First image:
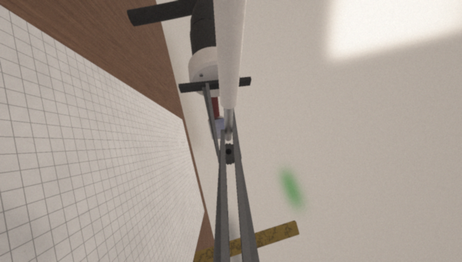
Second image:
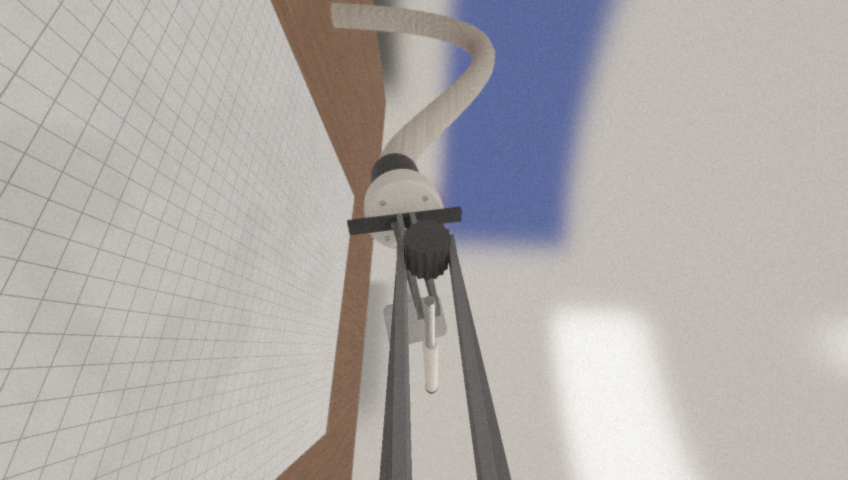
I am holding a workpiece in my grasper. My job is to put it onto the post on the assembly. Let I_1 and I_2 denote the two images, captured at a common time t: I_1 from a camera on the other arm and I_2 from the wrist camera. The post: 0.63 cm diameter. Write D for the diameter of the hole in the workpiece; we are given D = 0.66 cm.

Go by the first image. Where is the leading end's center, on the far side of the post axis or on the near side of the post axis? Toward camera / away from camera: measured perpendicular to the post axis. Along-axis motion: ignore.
Near side

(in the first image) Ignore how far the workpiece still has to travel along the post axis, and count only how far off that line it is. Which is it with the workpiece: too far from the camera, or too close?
Too close to the camera, 3.9 mm.
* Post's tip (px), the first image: (228, 138)
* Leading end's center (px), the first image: (228, 151)
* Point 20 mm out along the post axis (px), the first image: (228, 145)
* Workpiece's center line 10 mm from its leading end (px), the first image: (228, 154)
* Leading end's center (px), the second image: (426, 262)
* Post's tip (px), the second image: (429, 300)
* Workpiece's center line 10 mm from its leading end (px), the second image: (427, 247)
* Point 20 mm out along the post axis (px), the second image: (428, 278)
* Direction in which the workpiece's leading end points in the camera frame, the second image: [-0.02, 0.68, 0.74]
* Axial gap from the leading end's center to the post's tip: 27.0 mm
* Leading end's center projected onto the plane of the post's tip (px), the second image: (427, 294)
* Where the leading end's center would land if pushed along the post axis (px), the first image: (228, 141)
